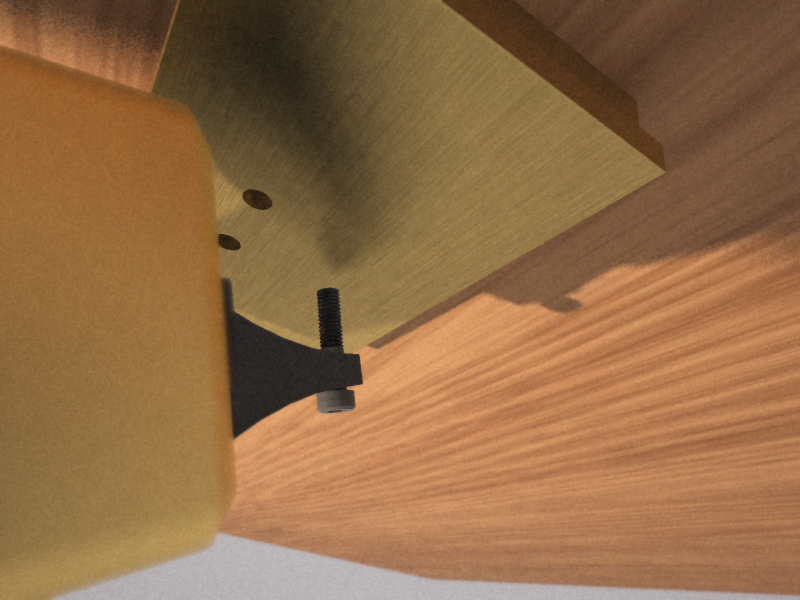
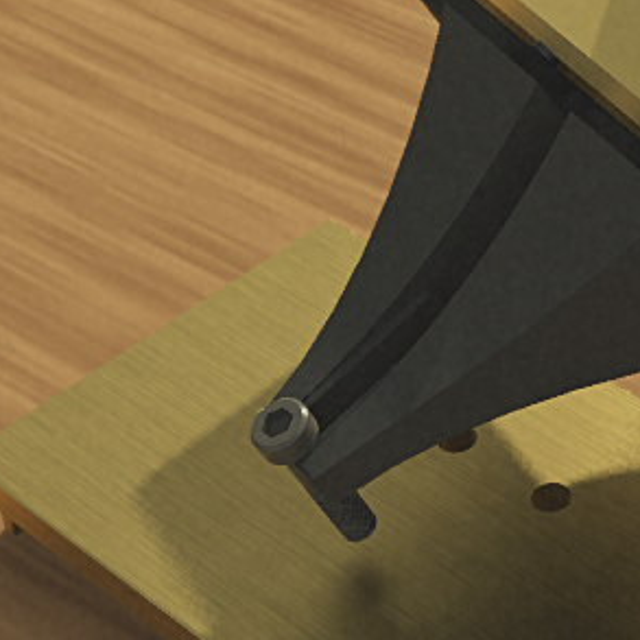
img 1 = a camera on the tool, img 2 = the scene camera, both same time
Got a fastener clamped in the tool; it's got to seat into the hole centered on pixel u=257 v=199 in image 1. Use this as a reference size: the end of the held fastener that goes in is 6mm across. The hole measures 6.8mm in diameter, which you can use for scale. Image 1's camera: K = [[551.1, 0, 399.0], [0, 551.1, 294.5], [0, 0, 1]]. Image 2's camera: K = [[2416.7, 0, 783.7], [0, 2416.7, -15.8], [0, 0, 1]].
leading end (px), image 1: (327, 291)
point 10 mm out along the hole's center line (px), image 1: (244, 235)
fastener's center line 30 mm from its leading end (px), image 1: (336, 408)
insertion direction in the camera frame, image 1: [0.15, -0.85, 0.51]
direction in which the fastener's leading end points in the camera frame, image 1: [-0.11, -0.95, 0.29]
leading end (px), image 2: (360, 526)
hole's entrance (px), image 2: (551, 497)
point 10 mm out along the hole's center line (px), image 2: (546, 452)
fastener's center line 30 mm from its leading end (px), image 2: (278, 424)
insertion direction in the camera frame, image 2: [0.02, 0.84, 0.54]
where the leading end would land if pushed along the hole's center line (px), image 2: (363, 548)
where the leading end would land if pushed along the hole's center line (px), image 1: (331, 275)
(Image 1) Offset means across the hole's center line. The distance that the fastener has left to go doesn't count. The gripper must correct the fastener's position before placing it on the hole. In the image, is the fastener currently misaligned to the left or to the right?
To the right
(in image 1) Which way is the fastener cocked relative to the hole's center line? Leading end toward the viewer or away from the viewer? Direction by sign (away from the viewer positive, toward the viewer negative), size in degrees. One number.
-9
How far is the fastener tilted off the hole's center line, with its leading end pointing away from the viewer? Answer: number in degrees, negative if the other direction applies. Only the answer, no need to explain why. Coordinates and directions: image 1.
-9
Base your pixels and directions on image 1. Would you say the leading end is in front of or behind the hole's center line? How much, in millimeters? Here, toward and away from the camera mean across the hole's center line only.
behind, 22 mm
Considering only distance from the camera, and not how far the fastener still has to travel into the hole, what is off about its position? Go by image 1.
It is too far from the camera
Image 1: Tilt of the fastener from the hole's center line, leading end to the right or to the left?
left
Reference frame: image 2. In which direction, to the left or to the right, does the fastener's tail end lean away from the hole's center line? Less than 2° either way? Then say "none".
left
